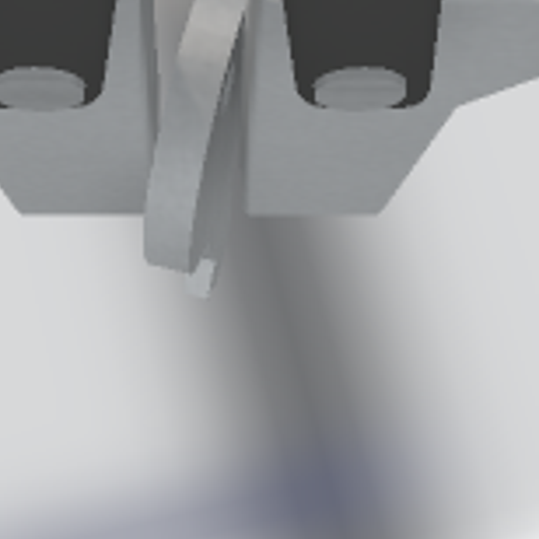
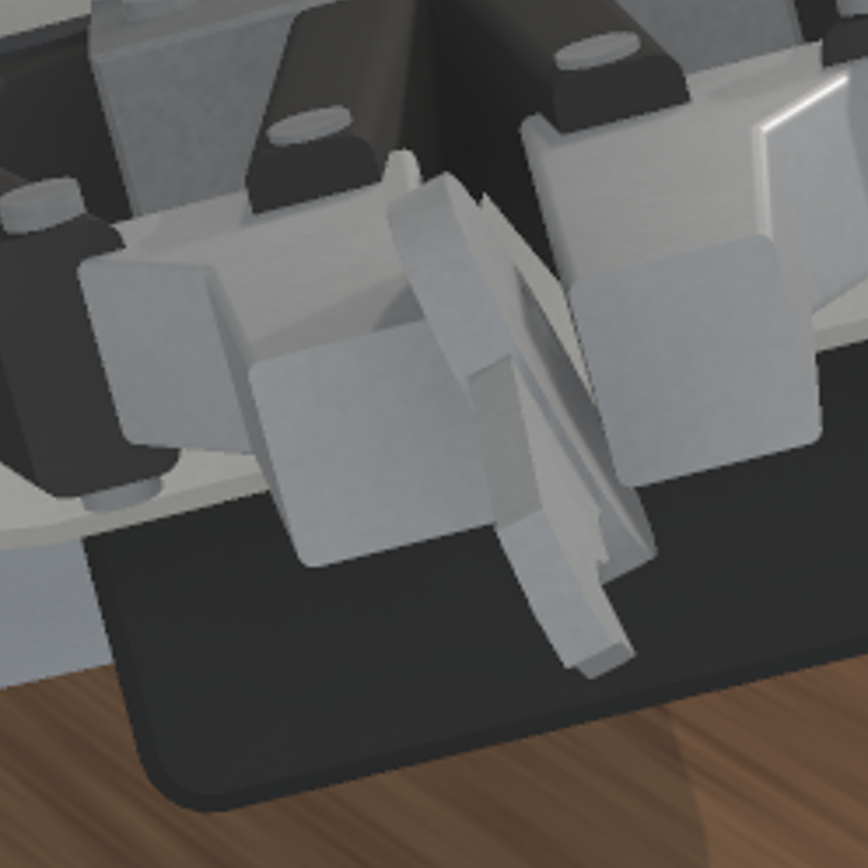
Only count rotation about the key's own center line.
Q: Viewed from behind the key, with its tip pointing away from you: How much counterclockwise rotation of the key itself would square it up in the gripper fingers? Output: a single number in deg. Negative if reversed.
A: 14.6
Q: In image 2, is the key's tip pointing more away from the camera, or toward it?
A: toward
